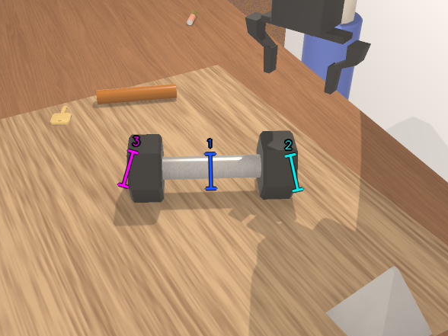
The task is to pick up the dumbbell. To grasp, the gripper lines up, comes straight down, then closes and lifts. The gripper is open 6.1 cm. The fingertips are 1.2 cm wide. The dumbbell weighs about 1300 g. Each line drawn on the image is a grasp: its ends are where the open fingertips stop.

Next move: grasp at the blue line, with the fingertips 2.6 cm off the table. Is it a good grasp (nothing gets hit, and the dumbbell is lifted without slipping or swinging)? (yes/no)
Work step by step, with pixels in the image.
Open fingertips: [211, 188] and [210, 153]
Way in: clear.
The fingers overlap it by 1.6 cm from their tips.
Width at the pads: 2.3 cm
Once gripped, the pads press on it head-on.
Weight: about 1300 g
Center of mass: [211, 167], 0.1 cm horizontally from the middle of where it's gripped
The pads can hold that.
Answer: yes
